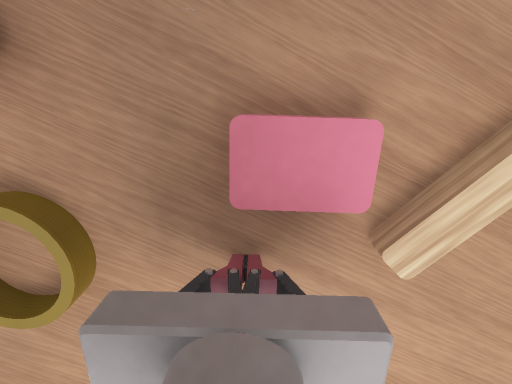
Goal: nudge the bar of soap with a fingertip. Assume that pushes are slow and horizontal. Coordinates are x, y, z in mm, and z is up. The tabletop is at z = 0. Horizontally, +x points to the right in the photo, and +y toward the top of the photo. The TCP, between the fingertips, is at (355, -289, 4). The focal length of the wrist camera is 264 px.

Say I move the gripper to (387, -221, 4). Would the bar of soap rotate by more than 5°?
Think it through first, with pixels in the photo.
The push goes from (246, 261) to (296, 167).
In the photo, it goes mostly up.
The center of mass is at (300, 162).
The push's line passes through the center of mass.
Pushing up, through the center of mass, slides it with almost no turn.
Answer: No
